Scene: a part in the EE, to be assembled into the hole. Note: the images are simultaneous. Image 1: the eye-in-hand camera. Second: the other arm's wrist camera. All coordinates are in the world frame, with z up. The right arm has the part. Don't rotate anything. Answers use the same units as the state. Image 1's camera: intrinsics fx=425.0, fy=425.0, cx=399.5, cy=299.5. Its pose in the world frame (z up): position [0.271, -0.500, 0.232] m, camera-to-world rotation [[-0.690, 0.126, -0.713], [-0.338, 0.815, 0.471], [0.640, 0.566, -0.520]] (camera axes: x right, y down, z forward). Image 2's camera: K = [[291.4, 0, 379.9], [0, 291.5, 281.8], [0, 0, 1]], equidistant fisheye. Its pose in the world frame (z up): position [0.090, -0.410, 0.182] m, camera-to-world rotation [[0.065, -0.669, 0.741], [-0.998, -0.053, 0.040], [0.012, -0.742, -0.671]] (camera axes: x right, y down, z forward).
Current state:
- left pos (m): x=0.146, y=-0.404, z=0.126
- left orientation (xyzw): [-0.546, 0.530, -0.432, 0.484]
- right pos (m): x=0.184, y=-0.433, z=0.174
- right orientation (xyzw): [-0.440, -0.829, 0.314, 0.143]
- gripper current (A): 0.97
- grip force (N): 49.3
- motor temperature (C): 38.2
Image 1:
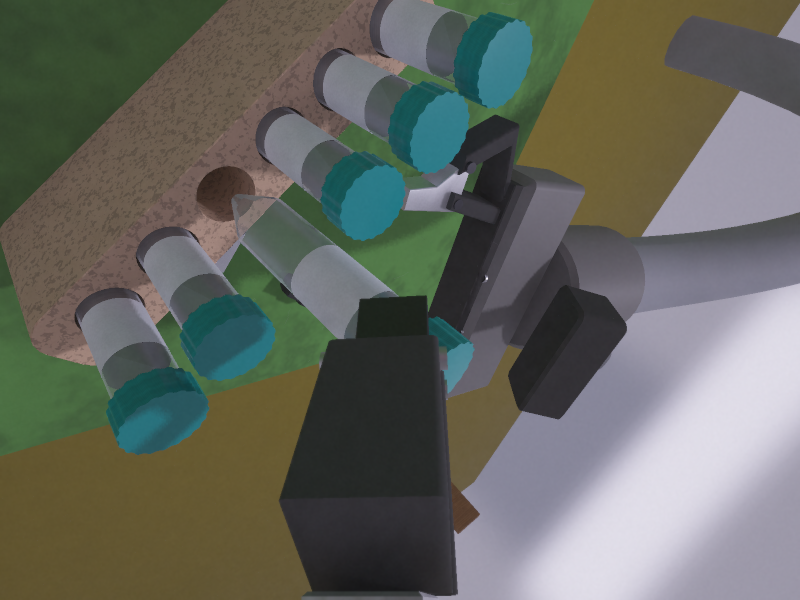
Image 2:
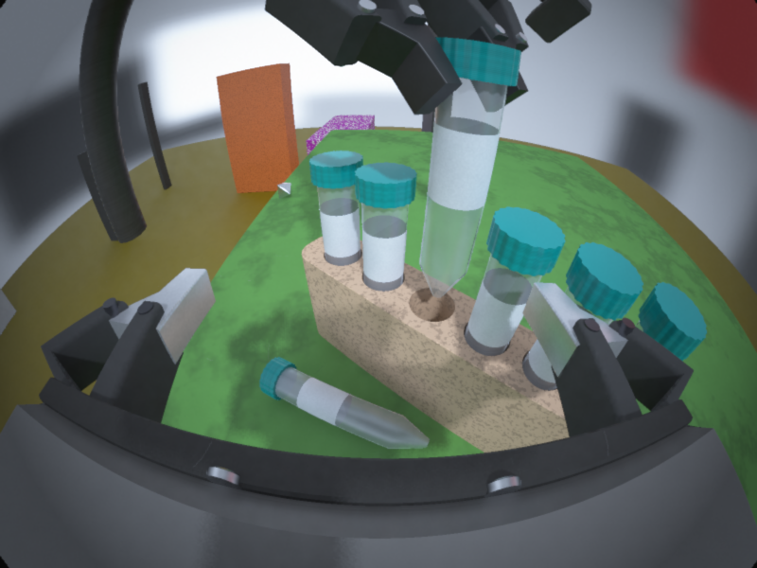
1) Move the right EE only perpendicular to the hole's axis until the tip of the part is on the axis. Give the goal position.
x=0.185, y=-0.431, z=0.174
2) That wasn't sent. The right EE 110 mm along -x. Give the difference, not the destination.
x=-0.110, y=0.000, z=0.000
